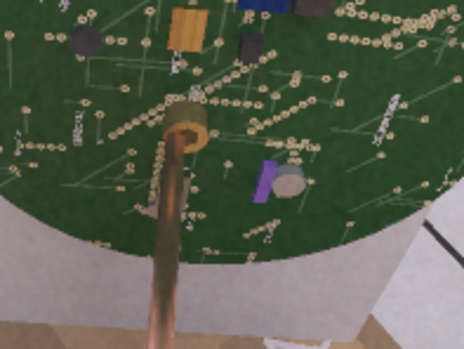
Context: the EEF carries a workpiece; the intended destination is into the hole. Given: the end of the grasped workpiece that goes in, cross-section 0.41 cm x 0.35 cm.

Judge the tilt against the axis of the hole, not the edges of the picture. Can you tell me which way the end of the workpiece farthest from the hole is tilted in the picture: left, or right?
Left
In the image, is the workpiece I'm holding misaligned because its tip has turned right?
Yes
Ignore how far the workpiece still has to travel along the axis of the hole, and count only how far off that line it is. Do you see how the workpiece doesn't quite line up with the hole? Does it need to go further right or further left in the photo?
It needs to go further right.
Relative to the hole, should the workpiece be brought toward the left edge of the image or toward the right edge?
It should be brought toward the right edge.
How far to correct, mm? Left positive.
-2.1 mm
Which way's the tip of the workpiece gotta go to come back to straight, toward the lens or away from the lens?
Toward
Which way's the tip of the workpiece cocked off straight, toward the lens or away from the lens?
Away
